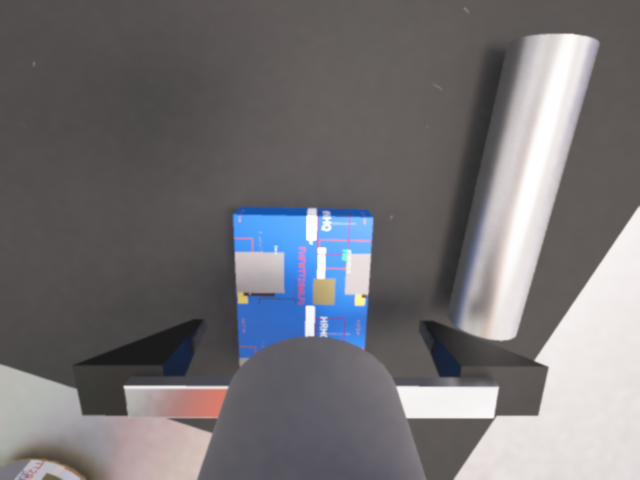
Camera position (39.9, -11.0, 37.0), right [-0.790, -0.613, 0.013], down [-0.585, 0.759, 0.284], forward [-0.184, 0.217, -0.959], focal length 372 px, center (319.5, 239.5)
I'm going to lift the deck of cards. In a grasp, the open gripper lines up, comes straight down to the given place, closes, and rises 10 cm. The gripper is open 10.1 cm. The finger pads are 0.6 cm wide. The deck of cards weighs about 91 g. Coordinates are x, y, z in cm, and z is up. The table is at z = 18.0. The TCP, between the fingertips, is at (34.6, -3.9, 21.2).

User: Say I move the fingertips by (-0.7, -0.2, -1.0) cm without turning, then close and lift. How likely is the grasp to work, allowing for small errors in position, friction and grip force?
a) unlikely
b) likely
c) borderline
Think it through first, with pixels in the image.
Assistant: Open fingertips: (225, 319) and (426, 320)
Their height above the table: 2.2 cm
Way in: clear.
Between the pads: nothing. They close 0.3 cm short of it.
Answer: a
